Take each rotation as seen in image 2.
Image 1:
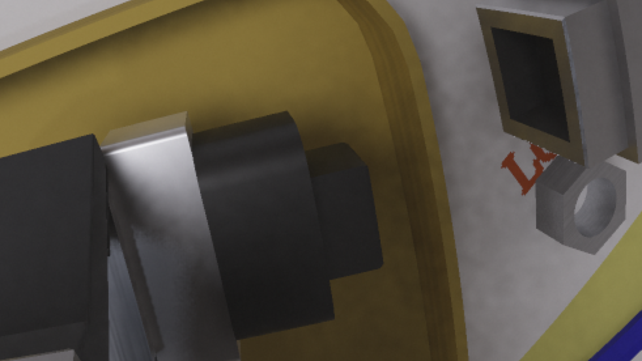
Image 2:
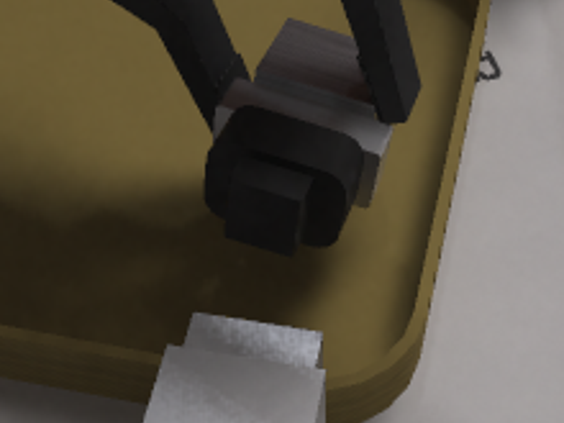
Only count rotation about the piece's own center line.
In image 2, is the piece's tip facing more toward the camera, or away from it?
Toward

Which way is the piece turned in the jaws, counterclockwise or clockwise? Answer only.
Clockwise
